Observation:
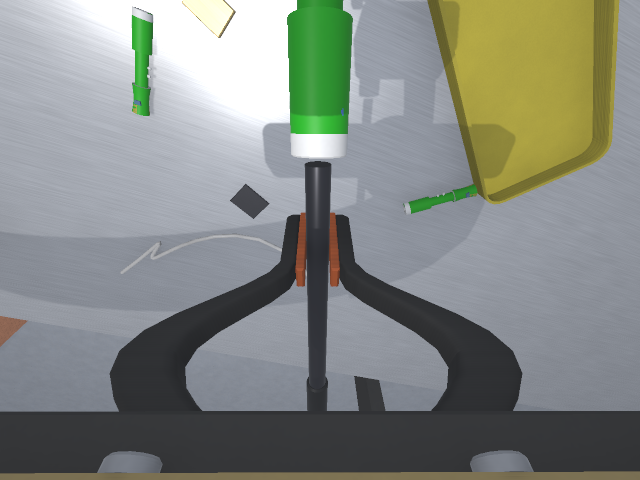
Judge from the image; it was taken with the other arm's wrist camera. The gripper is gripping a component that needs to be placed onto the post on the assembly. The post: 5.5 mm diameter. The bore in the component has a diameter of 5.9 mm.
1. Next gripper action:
Swing the component's rear end 7 deg closer to the camera, pivoting on its leading end. Then guide it straight on.
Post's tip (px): (318, 164)
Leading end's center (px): (319, 155)
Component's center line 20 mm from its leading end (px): (319, 36)
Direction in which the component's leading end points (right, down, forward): [-0.01, 0.93, 0.38]
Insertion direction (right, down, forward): [-0.01, 0.87, 0.48]
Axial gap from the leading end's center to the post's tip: 1.7 mm
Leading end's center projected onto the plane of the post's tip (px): (319, 164)
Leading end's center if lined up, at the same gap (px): (318, 156)
